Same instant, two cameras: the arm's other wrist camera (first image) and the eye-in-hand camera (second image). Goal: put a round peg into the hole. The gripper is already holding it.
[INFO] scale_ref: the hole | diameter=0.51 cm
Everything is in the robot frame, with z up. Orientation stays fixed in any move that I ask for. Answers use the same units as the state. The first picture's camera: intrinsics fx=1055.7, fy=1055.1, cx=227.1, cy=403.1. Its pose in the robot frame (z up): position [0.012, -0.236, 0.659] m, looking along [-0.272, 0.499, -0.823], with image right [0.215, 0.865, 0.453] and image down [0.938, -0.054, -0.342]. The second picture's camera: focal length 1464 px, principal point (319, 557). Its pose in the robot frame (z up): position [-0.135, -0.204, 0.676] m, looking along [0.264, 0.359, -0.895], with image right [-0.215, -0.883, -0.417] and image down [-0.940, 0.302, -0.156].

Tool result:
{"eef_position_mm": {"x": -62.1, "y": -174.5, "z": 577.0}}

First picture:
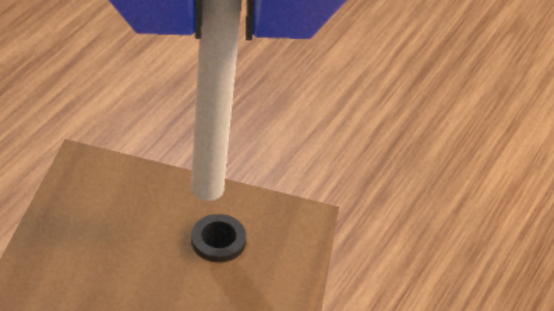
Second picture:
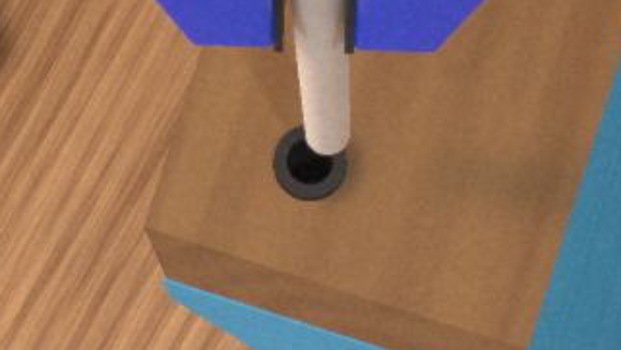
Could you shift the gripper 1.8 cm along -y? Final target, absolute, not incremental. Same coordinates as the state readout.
{"x": -62.1, "y": -192.5, "z": 577.0}

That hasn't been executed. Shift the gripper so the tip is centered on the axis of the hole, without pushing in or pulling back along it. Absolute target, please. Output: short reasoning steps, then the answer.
Now at {"x": -62.1, "y": -174.5, "z": 577.0}
Move by {"x": 0.3, "y": 1.5, "z": 0.7}
x: -62.1 + 0.3 = -61.8
y: -174.5 + 1.5 = -173.0
z: 577.0 + 0.7 = 577.7
Final answer: {"x": -61.8, "y": -173.0, "z": 577.7}
